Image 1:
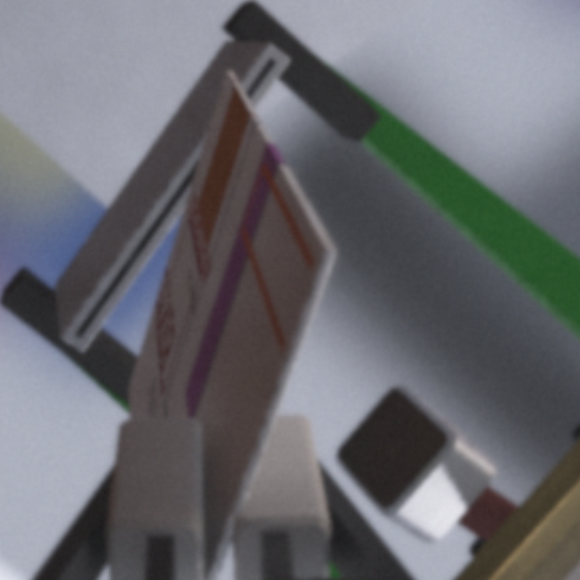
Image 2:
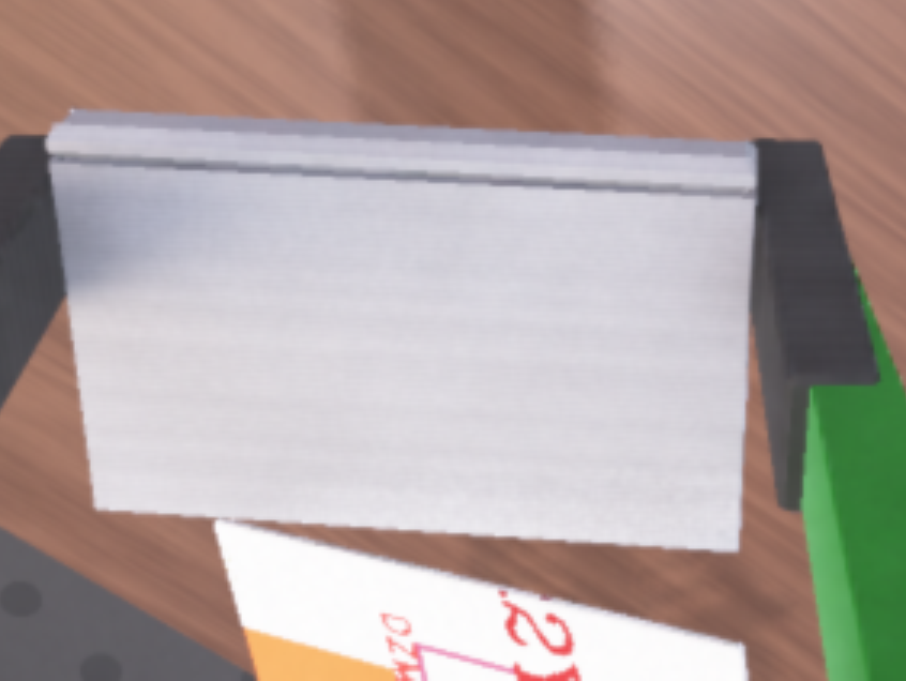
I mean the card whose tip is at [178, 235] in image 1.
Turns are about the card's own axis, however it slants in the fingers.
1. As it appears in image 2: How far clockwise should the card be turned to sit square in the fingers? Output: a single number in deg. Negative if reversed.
19
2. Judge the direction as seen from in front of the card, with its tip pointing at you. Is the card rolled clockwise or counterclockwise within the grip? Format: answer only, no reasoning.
Counterclockwise
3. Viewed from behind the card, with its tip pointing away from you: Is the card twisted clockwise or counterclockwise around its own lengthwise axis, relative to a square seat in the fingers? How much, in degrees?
19 degrees clockwise
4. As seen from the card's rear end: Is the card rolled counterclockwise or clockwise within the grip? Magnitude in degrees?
19 degrees clockwise
